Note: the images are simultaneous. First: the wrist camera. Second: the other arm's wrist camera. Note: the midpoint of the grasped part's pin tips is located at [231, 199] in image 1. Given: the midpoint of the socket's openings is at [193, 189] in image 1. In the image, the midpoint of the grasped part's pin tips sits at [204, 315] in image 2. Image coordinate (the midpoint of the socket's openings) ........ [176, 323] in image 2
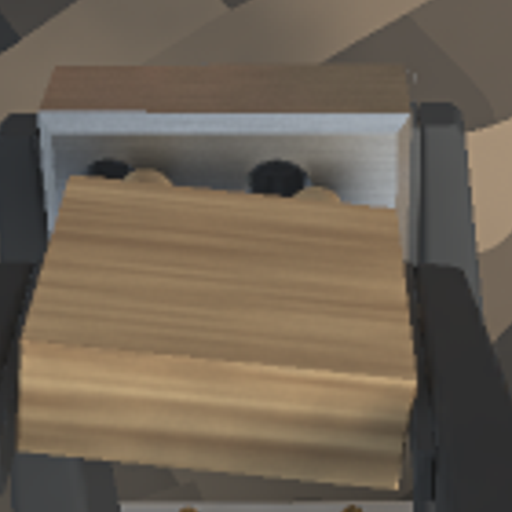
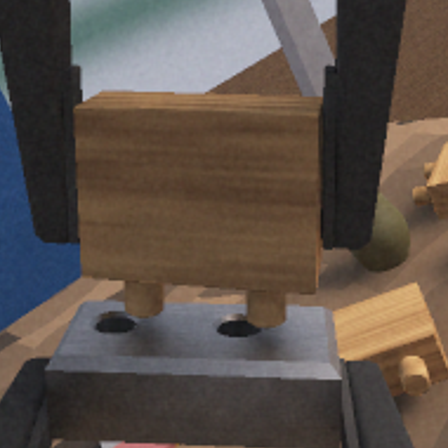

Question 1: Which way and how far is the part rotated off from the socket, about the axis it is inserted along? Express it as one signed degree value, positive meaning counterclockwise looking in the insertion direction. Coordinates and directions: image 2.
-6.7°
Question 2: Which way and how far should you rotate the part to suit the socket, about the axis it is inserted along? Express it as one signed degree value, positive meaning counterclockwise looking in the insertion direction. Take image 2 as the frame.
+6.7°
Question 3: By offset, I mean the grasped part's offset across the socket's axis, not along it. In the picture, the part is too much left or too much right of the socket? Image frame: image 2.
Too much right
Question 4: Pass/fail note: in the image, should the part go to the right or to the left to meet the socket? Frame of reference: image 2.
To the left
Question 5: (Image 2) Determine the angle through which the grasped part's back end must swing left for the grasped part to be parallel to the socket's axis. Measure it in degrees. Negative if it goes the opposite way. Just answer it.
0.0
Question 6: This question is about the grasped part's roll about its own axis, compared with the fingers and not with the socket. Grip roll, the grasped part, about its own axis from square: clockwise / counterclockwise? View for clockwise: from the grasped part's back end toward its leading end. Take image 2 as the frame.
Clockwise
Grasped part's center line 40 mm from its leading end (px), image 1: [213, 405]
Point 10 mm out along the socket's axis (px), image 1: [188, 231]
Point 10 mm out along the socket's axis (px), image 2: [175, 275]
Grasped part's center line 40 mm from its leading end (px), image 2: [201, 112]
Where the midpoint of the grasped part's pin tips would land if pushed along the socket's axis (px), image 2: [204, 325]
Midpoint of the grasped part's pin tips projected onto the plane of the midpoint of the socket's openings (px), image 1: [232, 191]
